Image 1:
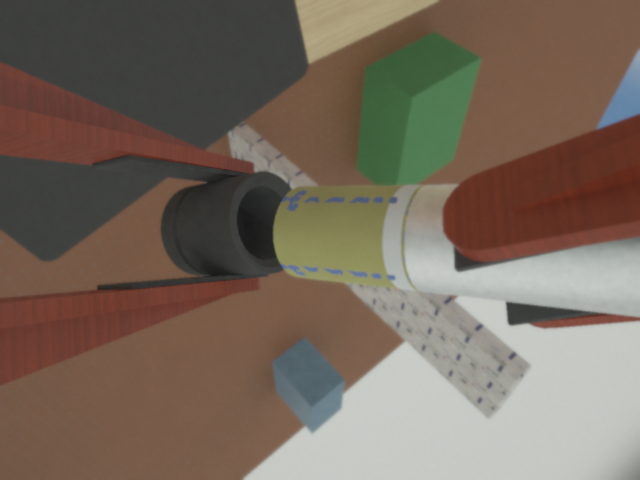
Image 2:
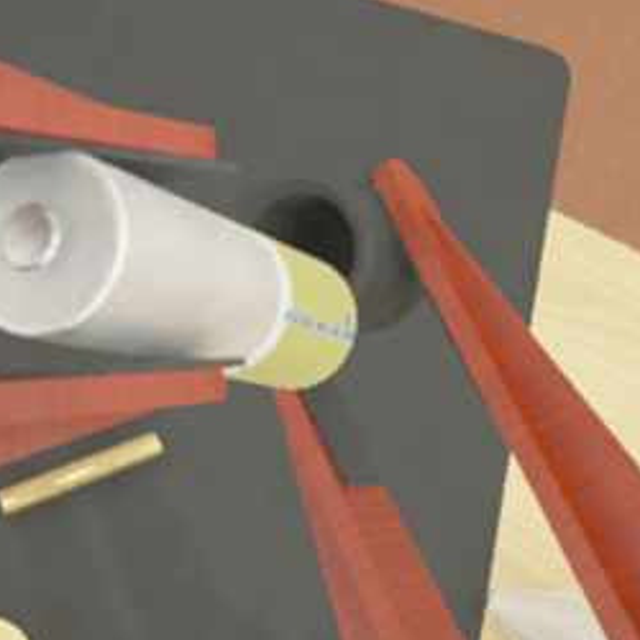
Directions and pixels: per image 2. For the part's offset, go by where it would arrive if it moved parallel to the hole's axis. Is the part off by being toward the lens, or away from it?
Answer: Toward the lens, 9.8 mm.
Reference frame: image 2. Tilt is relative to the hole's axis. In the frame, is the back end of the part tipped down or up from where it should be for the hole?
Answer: up
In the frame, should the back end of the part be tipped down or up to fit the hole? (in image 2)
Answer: down
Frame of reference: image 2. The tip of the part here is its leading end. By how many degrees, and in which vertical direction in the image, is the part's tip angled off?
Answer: 7° down
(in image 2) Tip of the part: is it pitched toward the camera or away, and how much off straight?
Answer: Away, 3°
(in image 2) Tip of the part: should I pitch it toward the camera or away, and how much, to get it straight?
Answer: Toward, 3°
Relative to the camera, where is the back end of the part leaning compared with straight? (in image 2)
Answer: Toward the camera
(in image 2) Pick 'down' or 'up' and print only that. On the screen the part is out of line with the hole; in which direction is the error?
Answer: down
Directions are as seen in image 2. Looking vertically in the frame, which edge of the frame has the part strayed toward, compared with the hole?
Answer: The bottom edge
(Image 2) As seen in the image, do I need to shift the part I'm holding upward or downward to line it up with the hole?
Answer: upward
